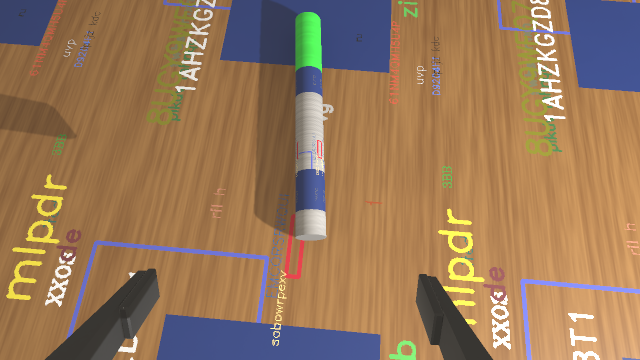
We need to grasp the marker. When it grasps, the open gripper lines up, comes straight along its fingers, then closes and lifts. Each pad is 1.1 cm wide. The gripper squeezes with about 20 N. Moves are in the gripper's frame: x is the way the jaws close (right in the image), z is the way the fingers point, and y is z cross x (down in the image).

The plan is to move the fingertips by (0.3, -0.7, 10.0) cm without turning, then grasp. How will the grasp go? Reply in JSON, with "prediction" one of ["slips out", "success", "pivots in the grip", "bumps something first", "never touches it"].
{"prediction": "success"}

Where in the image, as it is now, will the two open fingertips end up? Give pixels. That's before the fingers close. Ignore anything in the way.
(234, 163) and (382, 166)

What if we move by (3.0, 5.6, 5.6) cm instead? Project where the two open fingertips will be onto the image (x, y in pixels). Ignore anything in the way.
(276, 313) and (439, 316)

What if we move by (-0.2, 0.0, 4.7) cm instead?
(196, 217) and (386, 221)

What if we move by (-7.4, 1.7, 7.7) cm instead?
(79, 219) and (236, 222)

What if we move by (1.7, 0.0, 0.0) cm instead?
(212, 283) and (471, 288)

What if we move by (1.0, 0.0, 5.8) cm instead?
(231, 207) and (410, 210)
